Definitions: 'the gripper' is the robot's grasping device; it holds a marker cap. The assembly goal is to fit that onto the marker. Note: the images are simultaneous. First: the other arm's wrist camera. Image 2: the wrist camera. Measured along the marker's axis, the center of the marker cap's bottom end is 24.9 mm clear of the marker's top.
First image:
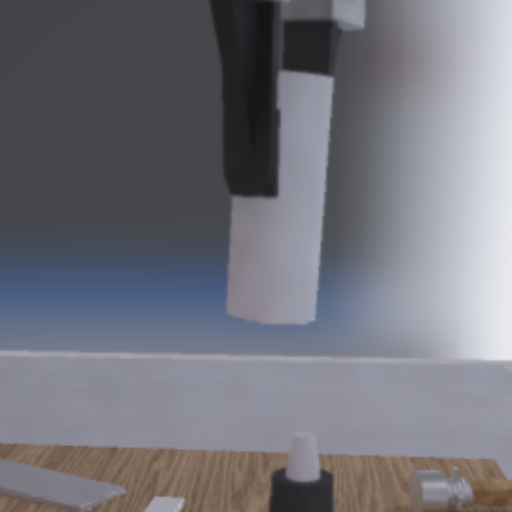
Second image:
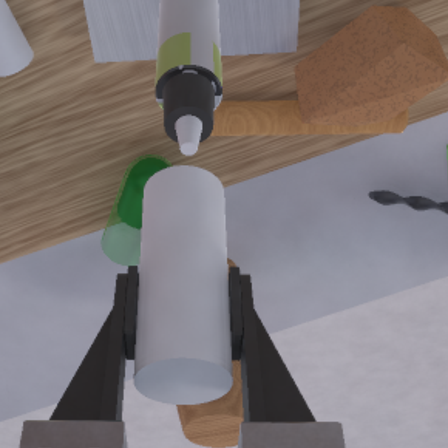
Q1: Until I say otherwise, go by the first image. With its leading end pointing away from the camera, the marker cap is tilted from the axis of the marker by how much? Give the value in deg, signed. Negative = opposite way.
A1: 1
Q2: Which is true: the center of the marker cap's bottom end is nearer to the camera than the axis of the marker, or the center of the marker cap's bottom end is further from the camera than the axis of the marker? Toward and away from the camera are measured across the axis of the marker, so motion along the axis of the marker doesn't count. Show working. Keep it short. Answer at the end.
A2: The first image: leading end at (270, 315), marker at (304, 434)
The second image: leading end at (183, 193), marker at (188, 148)
Let g be the gap along the axis, d the offset away from the first image's camera, and s the offset to the right in the first image
s ≈ -8.1 mm
In the first image it looks 24.6 mm out along the axis: 0.96 g + 0.28 d + 0.01 s = 24.6
In the second image it looks -1.2 mm across the axis (right is positive): 0.9 d + 0.43 s = -1.2
Solving: g = 25.0 mm, d = 2.5 mm
Answer: further
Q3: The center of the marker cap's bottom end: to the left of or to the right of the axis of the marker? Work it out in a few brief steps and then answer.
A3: Leading end at (270, 315), marker at (304, 434)
Gap along the axis ≈ 24.9 mm
Pushed straight on, it lands at (267, 429)
Its miss has a component of 37.8 px to the left
Scale that way ≈ 4.65 px/mm
Offset = 37.8 / 4.65 = 8.1 mm
Answer: left
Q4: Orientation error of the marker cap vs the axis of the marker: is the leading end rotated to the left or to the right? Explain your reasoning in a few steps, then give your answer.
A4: Leading end at (270, 315)
30 mm back along its center line: (280, 169)
If it were straight, that would be at (275, 169)
The difference has a component of 4.8 px to the right
At about 4.95 px/mm, that's 4.8 / 4.95 = 1.0 mm
Its rear end leans asin(1.0 / 30) = 2° that way, so its leading end points to the left
Answer: left
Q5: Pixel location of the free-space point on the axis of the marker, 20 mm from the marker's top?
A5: (308, 342)
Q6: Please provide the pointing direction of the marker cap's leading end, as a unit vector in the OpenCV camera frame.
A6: [-0.08, 0.96, 0.26]
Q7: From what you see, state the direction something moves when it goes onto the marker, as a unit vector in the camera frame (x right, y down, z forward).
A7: [-0.05, 0.97, 0.25]
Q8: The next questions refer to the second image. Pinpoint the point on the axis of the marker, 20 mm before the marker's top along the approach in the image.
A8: (188, 203)
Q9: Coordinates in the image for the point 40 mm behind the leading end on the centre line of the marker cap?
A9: (183, 343)
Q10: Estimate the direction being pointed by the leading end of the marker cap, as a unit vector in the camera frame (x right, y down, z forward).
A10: [0.00, -0.77, 0.64]
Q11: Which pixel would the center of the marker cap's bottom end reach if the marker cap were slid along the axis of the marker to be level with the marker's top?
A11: (184, 123)
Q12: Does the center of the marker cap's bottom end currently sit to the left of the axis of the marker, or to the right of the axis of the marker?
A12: left
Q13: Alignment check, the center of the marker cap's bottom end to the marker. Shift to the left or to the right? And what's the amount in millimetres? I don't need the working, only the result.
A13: right, 1.2 mm
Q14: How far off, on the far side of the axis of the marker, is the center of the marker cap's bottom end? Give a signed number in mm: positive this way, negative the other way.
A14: -8.5
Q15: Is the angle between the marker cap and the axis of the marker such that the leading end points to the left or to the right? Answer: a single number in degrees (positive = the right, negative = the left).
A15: 0
